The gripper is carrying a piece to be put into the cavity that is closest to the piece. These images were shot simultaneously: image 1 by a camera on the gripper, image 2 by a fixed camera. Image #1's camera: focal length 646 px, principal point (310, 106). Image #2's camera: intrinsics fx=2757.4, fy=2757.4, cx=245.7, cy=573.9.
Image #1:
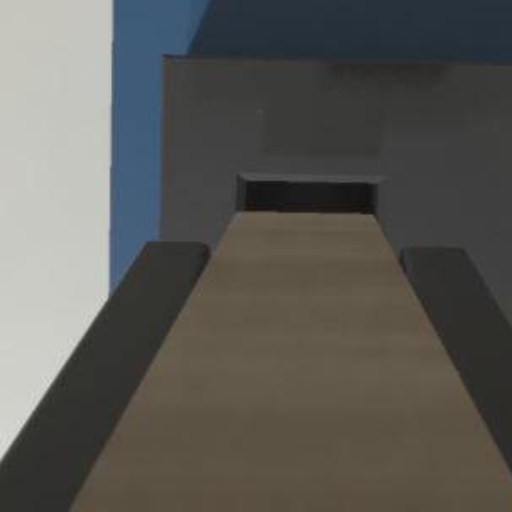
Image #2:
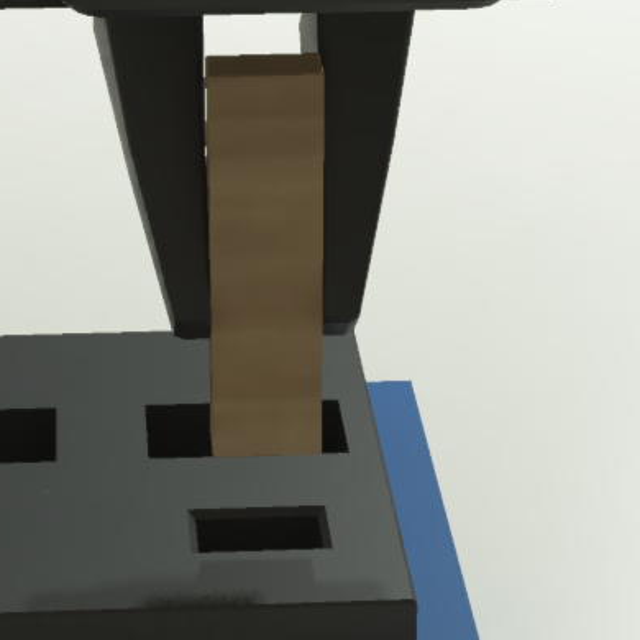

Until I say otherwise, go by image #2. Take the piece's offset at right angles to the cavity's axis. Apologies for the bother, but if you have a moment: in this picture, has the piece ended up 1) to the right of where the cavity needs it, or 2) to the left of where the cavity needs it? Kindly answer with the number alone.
1
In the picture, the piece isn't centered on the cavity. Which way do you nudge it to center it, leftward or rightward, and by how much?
Leftward, 0.9 mm
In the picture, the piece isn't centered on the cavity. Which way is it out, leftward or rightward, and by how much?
Rightward, 0.9 mm
